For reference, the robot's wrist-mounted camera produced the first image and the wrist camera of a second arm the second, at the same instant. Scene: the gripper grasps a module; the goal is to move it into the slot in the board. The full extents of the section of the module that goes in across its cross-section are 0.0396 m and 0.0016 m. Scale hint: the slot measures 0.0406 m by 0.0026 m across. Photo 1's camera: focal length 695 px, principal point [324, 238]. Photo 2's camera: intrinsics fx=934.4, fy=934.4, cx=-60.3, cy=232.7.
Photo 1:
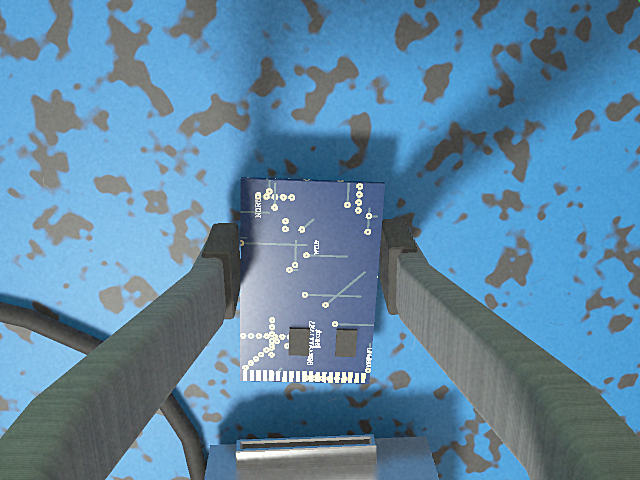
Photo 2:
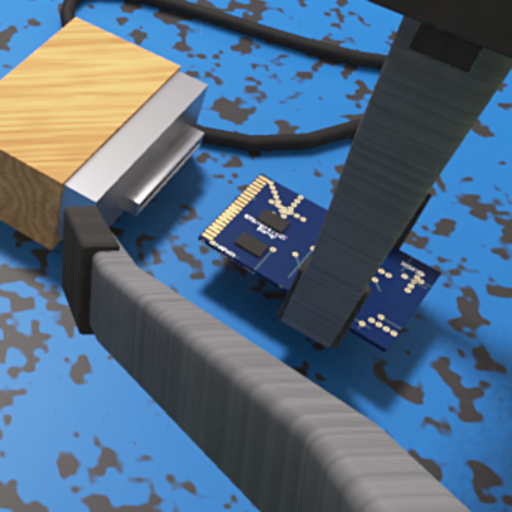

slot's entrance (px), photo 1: [306, 442]
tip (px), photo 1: [304, 381]
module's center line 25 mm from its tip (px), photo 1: [307, 308]
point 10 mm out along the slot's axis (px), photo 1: [305, 415]
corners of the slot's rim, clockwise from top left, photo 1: [242, 442], [369, 437], [370, 442], [241, 447]
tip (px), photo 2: [229, 205]
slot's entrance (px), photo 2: [171, 173]
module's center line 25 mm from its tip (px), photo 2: [297, 244]
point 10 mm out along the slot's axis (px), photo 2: [197, 187]
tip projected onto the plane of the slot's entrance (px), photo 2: [171, 174]
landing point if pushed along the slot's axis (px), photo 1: [306, 442]
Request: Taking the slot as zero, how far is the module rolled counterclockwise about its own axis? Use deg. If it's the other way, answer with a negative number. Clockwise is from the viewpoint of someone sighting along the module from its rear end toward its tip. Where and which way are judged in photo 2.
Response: -1
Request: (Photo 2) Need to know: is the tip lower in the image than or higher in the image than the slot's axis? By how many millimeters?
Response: 0.3 mm lower
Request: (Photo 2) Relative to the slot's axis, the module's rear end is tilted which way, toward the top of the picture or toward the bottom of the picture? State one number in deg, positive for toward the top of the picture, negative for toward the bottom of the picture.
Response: -2
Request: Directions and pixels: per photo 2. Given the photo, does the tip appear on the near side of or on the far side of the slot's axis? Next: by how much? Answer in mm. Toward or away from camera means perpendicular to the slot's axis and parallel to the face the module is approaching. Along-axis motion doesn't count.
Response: 0.1 mm to the far side
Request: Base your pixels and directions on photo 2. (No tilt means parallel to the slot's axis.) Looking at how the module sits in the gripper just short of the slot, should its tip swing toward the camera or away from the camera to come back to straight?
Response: Its tip should swing 3° toward the camera.
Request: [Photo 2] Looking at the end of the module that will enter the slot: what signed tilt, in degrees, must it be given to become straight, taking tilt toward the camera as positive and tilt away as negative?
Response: 3°
